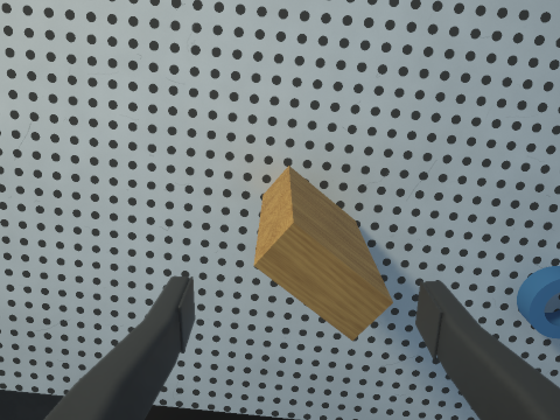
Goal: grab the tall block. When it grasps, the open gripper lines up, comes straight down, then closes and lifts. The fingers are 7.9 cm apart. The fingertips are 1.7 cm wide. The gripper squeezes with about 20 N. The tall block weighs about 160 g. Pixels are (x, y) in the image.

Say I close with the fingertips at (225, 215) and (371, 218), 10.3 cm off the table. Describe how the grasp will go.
It slips out as the fingers close.
